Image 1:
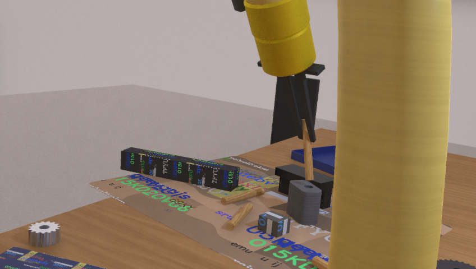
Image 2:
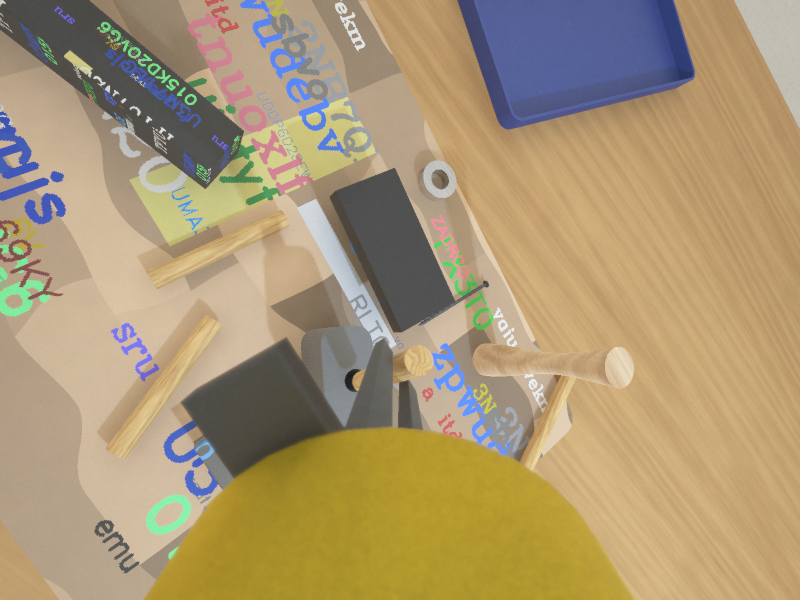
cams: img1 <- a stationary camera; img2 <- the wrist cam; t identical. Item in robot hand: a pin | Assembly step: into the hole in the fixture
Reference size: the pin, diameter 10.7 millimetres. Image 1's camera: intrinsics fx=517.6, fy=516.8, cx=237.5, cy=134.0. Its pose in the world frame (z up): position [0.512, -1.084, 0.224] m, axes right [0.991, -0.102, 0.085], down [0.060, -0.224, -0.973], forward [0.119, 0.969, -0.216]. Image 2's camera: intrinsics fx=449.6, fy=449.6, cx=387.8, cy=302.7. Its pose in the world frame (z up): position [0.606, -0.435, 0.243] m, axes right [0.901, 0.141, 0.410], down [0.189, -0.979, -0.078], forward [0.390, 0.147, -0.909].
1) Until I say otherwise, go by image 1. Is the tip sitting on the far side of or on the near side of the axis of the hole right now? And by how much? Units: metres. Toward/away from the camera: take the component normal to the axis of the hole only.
0.0002 m to the far side

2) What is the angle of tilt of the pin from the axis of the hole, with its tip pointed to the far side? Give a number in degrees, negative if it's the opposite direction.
-6

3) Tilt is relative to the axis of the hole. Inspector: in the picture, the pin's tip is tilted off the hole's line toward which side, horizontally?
Right

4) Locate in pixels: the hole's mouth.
(308, 186)

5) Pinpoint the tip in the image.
(309, 179)

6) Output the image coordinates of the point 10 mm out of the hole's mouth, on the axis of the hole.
(309, 179)

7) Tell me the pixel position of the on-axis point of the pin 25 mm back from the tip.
(308, 160)

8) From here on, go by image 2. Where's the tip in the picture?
(362, 381)

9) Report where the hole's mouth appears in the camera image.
(355, 380)

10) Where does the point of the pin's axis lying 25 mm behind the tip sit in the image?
(375, 376)

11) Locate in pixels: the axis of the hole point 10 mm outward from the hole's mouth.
(362, 382)

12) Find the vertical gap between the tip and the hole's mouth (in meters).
0.0098

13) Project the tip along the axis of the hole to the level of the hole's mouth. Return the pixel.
(355, 380)

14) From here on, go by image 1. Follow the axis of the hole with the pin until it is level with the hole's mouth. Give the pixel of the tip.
(308, 186)
